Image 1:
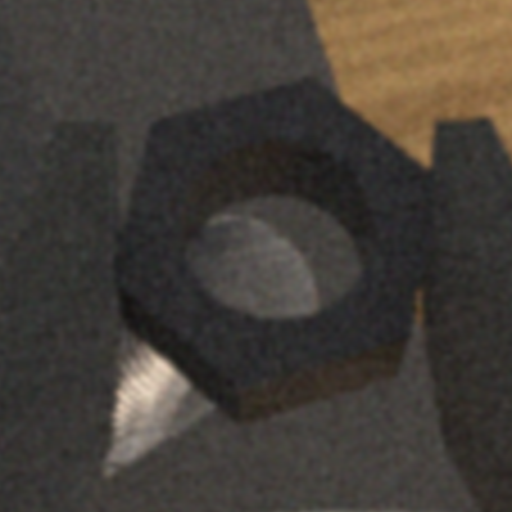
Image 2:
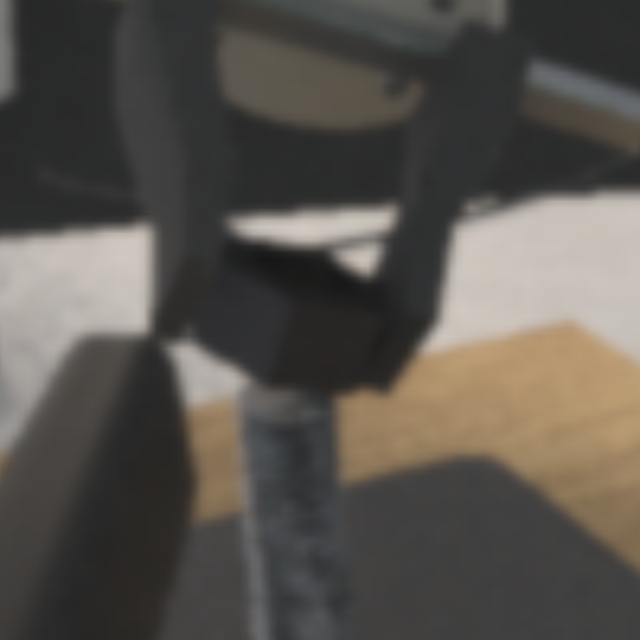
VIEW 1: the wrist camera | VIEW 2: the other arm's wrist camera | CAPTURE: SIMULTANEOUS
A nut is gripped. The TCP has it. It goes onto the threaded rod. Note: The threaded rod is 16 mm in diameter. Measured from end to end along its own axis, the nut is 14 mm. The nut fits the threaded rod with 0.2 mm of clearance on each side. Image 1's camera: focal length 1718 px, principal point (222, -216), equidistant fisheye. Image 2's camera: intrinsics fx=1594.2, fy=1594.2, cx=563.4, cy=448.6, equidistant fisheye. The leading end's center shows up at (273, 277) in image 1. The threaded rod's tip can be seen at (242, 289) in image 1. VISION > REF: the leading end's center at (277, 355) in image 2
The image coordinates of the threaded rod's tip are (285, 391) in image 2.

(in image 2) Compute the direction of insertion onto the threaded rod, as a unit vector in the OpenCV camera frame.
[-0.02, 0.89, 0.45]
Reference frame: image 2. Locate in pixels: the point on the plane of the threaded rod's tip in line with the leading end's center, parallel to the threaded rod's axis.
(279, 390)
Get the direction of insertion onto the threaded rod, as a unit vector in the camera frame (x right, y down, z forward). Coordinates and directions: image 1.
[-0.35, 0.55, 0.76]
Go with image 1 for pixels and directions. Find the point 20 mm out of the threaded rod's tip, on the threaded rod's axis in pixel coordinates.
(326, 220)
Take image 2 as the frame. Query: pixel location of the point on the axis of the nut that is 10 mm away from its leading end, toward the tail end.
(297, 294)
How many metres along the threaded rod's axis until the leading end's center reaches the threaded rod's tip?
0.0058 m
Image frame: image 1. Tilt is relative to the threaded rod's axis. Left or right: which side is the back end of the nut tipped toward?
Left
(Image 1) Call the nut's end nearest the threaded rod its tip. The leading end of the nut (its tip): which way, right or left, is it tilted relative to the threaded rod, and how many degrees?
Right, 20°
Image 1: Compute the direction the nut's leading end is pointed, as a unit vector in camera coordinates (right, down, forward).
[0.00, 0.58, 0.82]
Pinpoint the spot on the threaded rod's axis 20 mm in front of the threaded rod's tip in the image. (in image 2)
(278, 266)
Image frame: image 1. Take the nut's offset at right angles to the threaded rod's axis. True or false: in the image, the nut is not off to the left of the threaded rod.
True
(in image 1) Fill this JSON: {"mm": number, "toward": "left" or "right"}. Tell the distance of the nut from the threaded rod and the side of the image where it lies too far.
{"mm": 0.8, "toward": "right"}
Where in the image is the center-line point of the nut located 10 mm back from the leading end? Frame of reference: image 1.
(276, 241)
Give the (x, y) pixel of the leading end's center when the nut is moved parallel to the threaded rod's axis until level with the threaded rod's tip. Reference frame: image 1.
(250, 296)
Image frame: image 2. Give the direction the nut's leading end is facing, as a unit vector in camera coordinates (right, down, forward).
[-0.35, 0.87, 0.34]
